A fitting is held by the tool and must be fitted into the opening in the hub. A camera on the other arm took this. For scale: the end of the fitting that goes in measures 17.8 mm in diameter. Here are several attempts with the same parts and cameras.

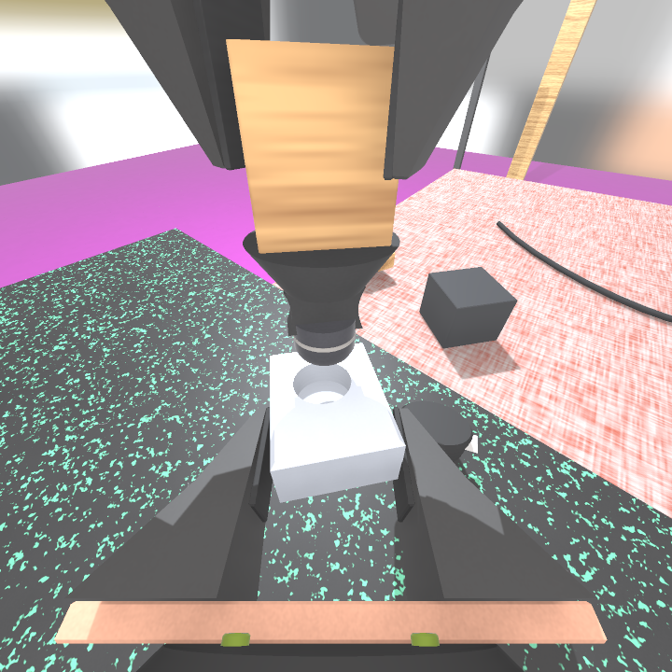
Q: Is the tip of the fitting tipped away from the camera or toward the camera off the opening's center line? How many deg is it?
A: 1 deg toward
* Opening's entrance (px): [322, 381]
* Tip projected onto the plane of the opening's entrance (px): [326, 373]

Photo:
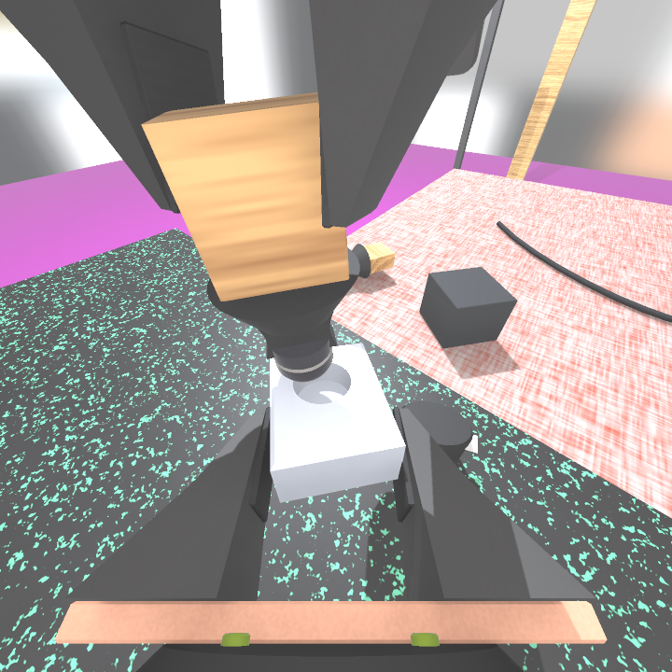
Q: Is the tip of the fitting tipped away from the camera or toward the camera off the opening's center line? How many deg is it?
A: 7 deg away
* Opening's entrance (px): [322, 381]
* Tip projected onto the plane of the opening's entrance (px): [306, 371]

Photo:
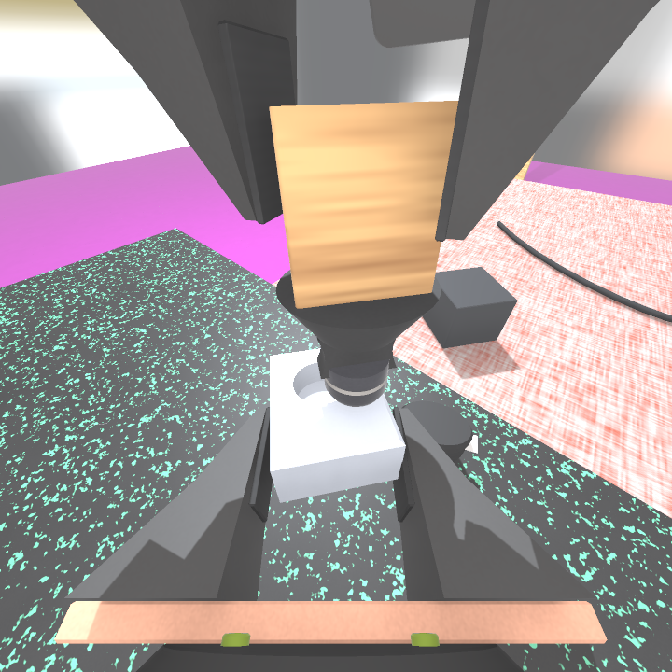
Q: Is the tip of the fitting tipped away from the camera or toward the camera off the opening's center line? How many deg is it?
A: 0 deg
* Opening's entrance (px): [322, 381]
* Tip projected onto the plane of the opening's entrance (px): [355, 392]

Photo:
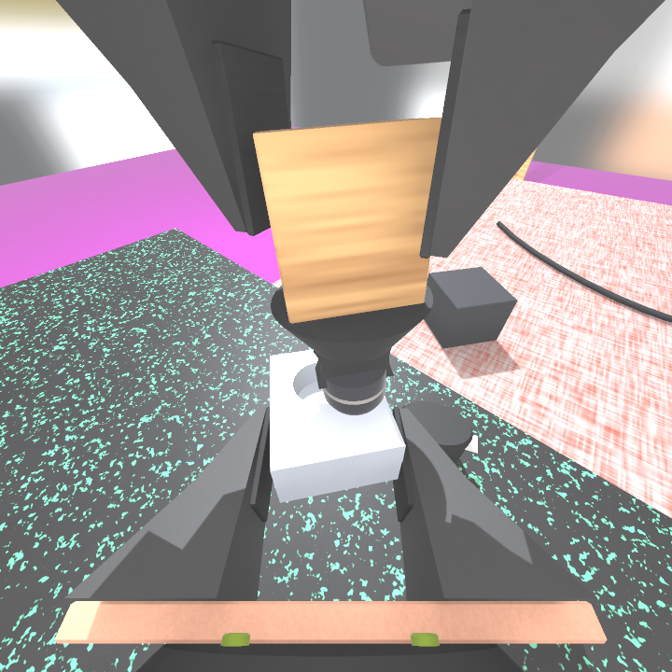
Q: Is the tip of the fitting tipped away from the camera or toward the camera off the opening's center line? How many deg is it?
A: 0 deg
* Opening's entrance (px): [322, 381]
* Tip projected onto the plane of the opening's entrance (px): [354, 394]

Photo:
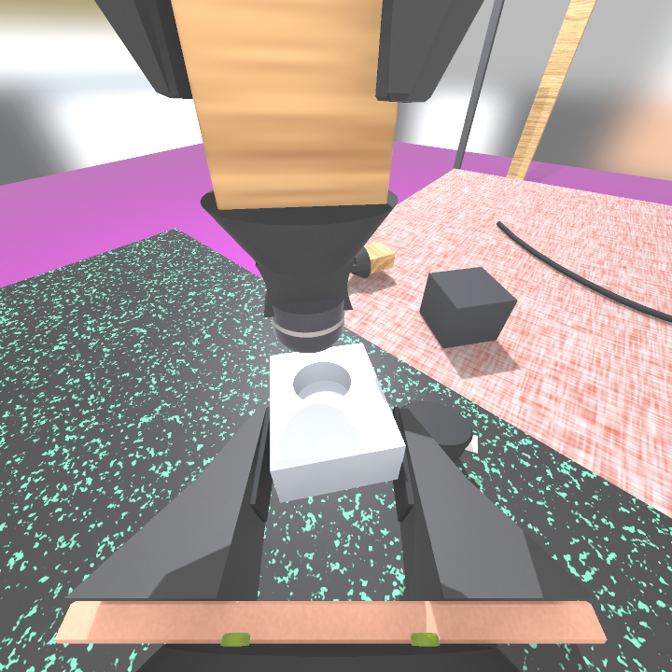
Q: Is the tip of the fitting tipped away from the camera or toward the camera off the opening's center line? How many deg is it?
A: 2 deg away
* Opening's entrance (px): [322, 381]
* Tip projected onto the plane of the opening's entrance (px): [315, 389]

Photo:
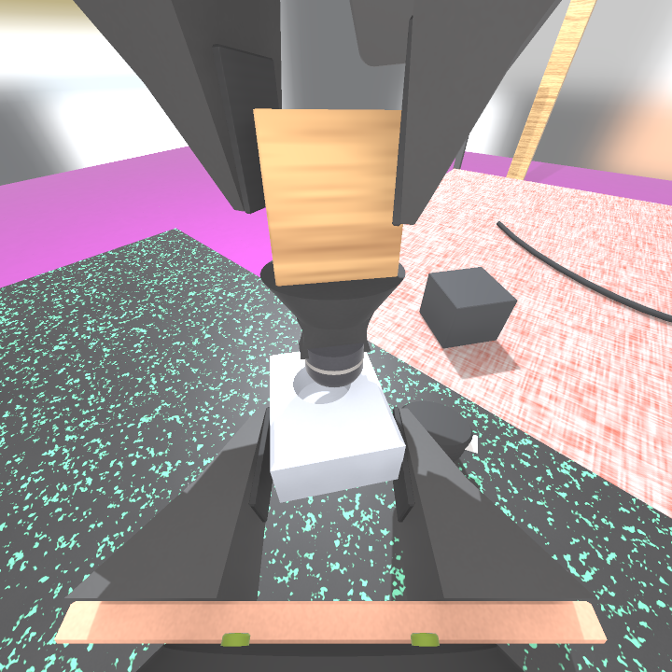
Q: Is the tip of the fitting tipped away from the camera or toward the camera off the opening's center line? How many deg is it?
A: 4 deg toward
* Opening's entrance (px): [322, 381]
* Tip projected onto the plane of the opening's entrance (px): [334, 375]

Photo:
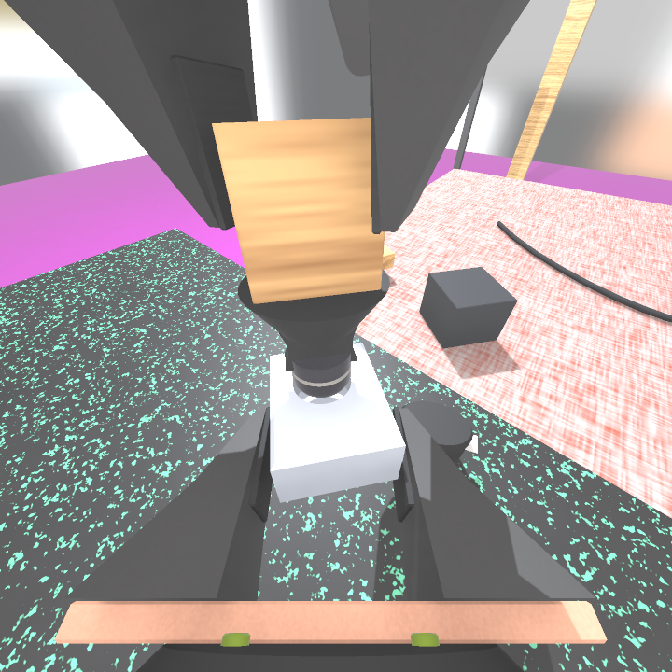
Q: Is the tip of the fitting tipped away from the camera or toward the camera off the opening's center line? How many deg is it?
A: 0 deg
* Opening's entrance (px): [322, 381]
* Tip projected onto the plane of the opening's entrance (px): [322, 381]

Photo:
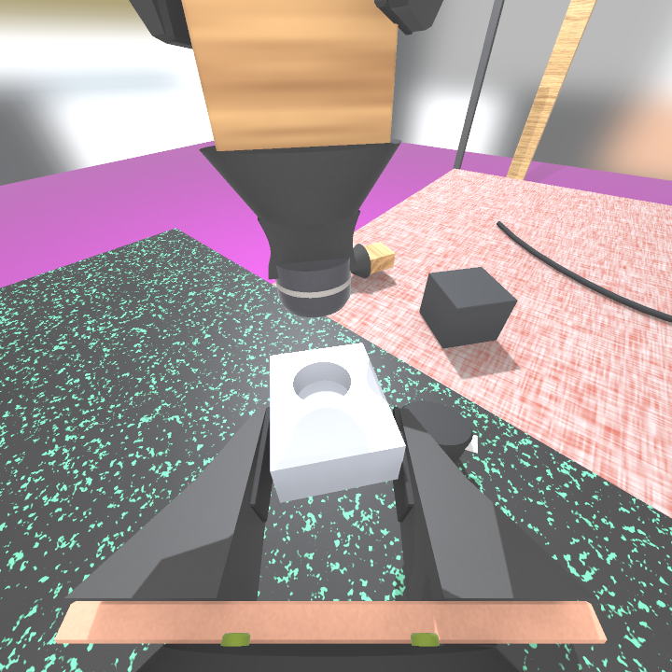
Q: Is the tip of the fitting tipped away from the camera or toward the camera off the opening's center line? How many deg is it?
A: 0 deg
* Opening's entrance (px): [322, 381]
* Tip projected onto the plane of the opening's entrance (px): [322, 381]
